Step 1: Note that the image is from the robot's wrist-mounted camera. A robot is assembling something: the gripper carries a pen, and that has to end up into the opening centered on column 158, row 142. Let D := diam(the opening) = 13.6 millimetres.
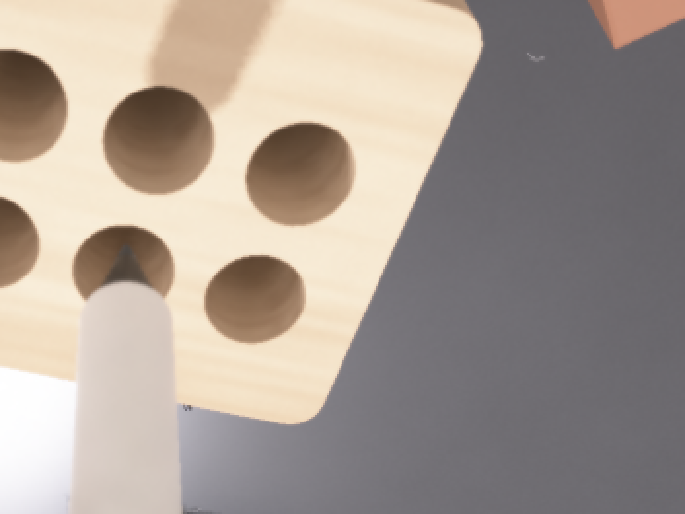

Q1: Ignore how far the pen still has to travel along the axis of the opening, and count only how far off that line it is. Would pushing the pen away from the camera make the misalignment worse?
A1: Yes
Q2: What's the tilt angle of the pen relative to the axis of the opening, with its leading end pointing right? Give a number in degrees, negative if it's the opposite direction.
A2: 0
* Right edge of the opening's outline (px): (215, 140)
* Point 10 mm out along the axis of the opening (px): (160, 182)
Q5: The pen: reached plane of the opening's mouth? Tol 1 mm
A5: No
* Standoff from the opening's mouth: 8.0 mm
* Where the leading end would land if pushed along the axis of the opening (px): (126, 215)
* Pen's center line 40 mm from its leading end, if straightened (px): (126, 458)
